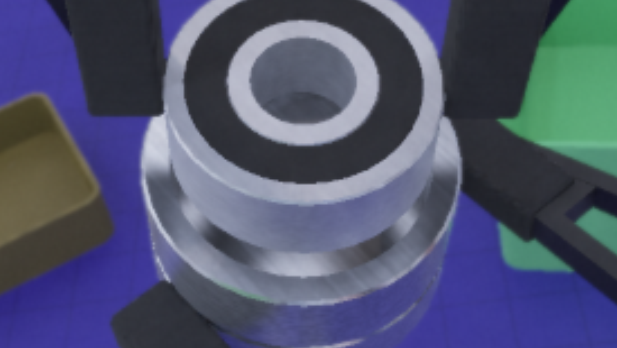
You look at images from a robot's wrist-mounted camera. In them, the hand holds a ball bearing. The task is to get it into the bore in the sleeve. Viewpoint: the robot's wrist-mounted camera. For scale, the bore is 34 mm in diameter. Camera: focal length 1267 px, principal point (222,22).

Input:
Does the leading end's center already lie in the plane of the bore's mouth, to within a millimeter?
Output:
no
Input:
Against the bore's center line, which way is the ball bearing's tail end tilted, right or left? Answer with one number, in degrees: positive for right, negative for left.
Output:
0
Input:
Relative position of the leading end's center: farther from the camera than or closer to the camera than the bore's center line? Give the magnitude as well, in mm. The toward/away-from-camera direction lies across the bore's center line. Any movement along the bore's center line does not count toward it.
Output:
0.0 mm
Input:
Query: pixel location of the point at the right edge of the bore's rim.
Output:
(432,162)
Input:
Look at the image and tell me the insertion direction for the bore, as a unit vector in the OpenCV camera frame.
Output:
[0.03, 0.61, 0.79]
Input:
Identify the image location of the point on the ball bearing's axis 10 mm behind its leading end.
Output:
(302,87)
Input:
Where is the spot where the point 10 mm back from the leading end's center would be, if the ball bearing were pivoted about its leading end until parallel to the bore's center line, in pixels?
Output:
(302,87)
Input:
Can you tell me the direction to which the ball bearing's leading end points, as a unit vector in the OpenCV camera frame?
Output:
[0.03, 0.61, 0.79]
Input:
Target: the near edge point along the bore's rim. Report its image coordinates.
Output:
(296,276)
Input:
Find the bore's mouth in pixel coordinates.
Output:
(300,156)
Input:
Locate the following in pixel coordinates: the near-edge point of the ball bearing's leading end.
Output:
(297,252)
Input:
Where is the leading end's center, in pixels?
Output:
(301,133)
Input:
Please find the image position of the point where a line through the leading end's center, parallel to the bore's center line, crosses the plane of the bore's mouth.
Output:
(300,156)
